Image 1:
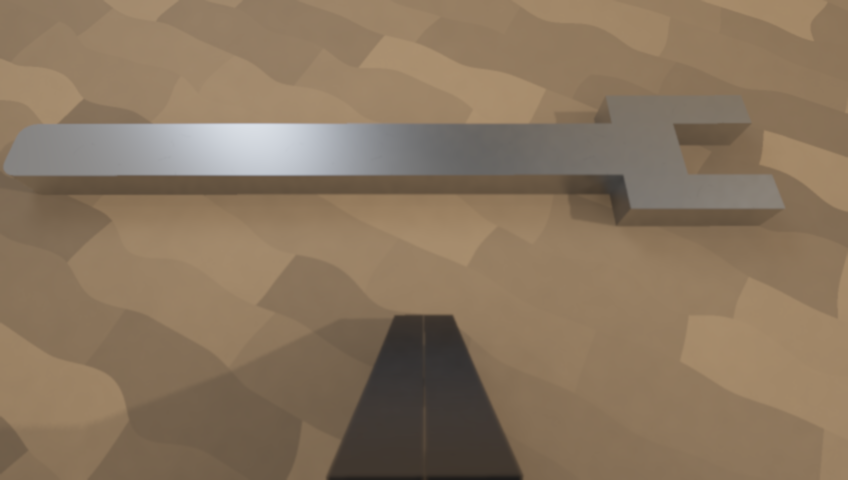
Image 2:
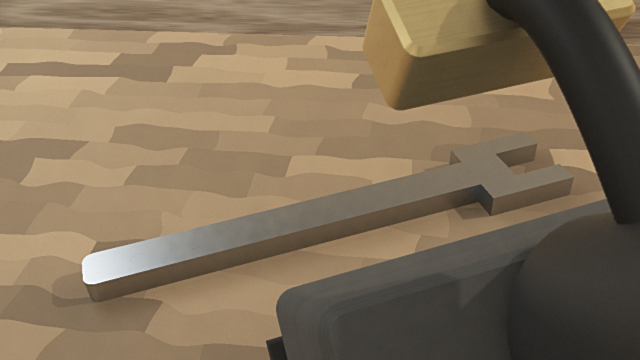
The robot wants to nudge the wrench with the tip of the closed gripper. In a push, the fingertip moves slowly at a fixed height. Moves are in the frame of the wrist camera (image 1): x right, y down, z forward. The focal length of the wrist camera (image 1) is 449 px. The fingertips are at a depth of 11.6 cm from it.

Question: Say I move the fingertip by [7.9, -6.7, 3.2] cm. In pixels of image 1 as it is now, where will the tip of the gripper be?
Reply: [664, 113]

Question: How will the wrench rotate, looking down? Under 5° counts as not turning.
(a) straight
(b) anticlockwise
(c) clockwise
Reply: b
